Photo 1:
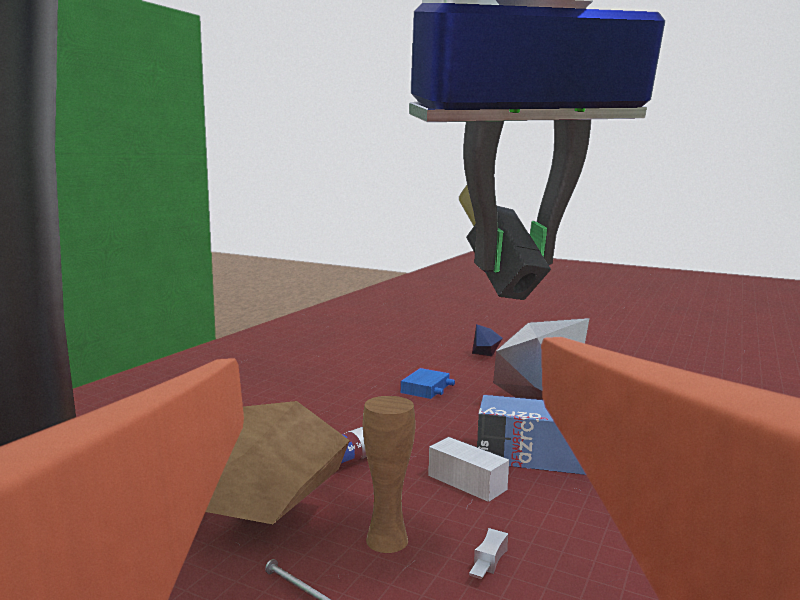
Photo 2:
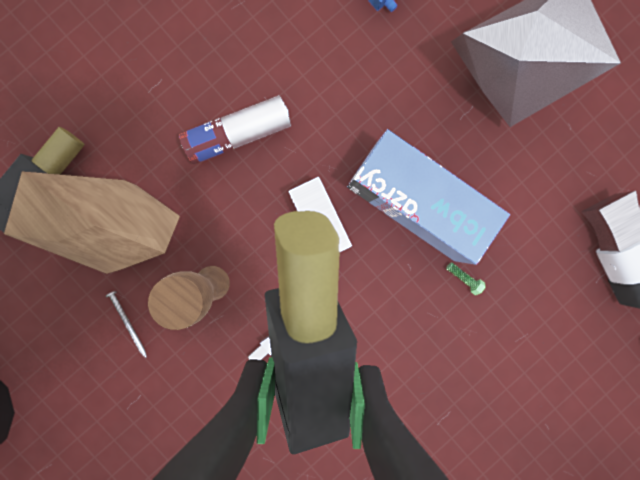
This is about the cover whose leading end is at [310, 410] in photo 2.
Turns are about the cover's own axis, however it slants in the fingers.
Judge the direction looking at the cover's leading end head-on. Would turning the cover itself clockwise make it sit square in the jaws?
no
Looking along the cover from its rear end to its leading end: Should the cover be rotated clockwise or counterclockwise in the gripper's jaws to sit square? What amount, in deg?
clockwise, 19°
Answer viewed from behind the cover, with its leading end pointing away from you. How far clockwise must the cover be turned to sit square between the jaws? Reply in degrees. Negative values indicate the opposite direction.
19
